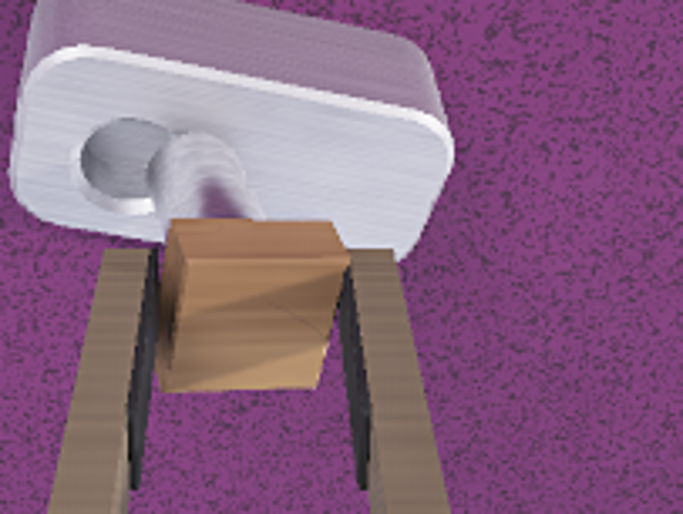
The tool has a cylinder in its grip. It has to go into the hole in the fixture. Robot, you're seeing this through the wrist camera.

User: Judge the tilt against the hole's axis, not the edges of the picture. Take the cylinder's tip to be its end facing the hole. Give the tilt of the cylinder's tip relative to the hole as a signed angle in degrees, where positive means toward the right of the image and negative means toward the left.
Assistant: -11°
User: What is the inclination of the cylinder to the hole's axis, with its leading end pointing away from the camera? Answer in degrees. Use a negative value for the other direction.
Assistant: 5
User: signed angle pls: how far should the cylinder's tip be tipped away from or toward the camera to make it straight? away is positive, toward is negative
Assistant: -5°
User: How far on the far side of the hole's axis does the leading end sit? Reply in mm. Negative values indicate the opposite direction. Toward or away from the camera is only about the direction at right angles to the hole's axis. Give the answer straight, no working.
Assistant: -0.6
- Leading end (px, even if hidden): (190, 169)
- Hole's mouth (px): (129, 167)
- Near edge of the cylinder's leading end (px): (189, 136)
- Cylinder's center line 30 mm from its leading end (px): (238, 286)
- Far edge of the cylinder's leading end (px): (190, 200)
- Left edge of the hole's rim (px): (79, 168)
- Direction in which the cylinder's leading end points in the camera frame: [-0.25, -0.61, 0.75]
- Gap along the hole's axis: 1.3 mm
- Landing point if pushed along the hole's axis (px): (190, 163)
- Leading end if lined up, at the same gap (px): (129, 173)
